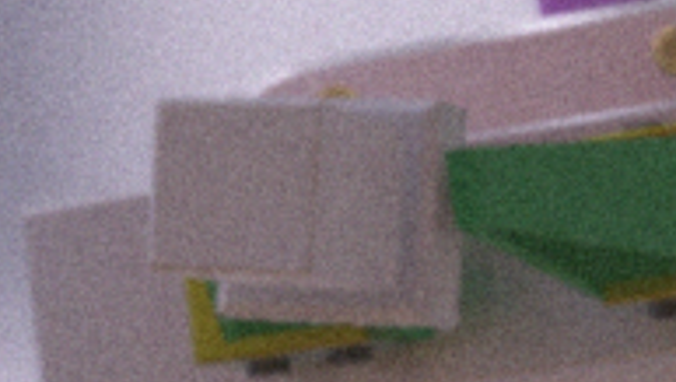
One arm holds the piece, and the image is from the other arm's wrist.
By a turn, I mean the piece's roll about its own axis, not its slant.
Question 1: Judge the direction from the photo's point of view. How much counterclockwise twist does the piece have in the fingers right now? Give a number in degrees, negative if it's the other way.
-10
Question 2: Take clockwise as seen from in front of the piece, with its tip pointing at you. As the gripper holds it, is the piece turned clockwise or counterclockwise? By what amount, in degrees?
clockwise, 10°
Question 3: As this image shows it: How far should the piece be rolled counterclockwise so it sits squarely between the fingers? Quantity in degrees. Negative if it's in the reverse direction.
+10
